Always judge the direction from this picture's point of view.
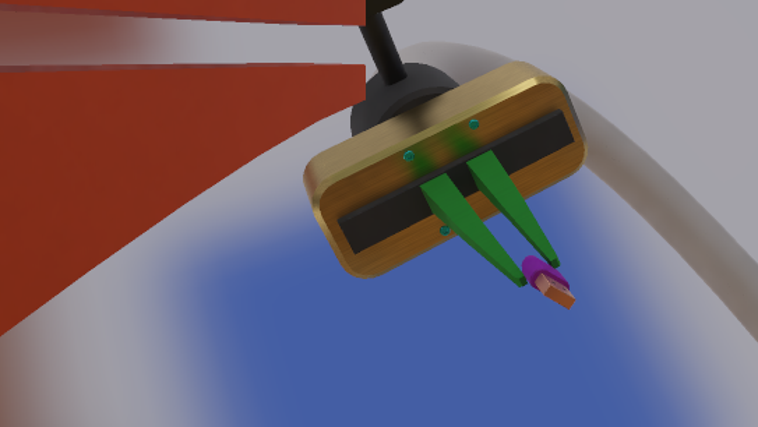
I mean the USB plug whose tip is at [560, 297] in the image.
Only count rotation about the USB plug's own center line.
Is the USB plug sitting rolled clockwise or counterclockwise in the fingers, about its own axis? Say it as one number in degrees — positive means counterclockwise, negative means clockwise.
31
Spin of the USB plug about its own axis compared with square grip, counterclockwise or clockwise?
counterclockwise
